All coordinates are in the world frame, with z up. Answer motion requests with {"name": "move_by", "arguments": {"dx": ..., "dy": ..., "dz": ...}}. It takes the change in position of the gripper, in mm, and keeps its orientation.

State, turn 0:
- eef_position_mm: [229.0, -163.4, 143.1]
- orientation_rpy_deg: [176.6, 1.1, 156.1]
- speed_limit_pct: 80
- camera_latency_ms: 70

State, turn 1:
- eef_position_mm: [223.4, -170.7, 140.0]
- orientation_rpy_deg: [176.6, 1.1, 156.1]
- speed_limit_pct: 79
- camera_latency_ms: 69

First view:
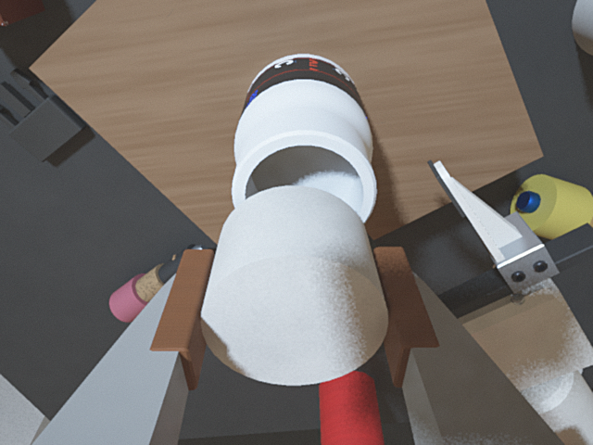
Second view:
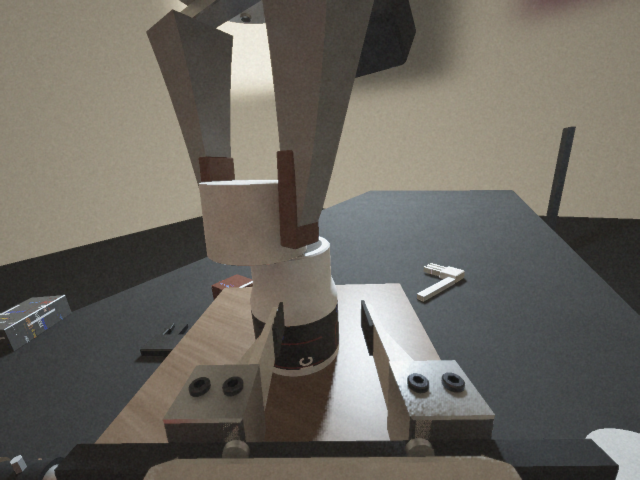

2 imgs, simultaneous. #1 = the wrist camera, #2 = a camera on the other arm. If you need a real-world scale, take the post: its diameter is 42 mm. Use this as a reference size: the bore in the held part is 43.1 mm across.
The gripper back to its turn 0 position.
{"name": "move_by", "arguments": {"dx": 5.6, "dy": 7.3, "dz": 3.1}}

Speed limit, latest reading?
79%
